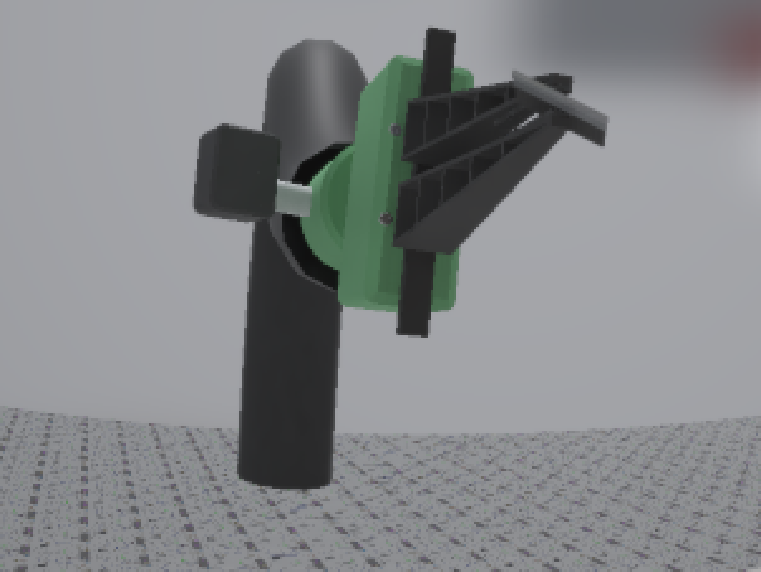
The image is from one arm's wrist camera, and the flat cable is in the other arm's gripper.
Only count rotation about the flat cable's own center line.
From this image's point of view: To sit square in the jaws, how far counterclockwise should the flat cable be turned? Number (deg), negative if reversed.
25
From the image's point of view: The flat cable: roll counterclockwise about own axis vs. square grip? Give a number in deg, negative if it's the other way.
-25
